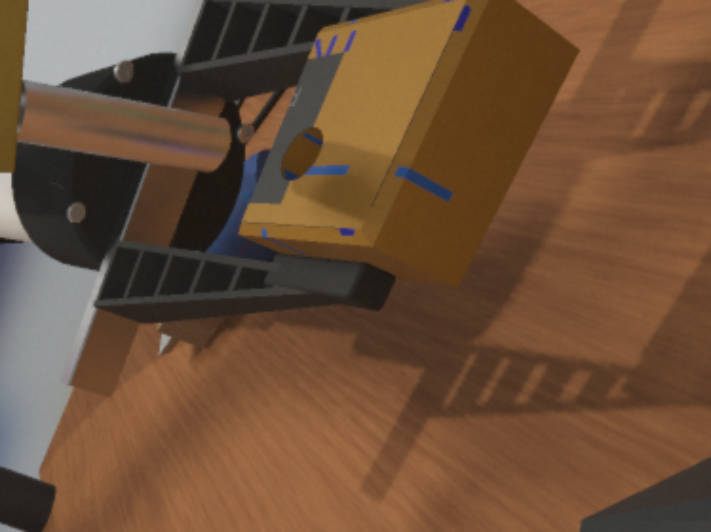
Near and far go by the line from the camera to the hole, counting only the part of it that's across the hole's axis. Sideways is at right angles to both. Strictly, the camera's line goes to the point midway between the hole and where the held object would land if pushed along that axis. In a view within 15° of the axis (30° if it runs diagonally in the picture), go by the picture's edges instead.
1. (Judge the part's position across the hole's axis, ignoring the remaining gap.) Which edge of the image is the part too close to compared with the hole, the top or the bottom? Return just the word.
bottom
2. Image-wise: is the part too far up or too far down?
Too far down
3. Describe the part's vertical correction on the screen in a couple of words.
Move it up
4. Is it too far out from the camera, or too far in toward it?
Too far out from the camera, 3.9 mm.
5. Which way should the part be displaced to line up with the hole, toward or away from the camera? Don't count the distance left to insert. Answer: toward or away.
toward
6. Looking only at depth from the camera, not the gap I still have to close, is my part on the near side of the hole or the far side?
It's on the far side.
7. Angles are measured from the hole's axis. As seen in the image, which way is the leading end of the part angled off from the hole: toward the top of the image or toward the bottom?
top
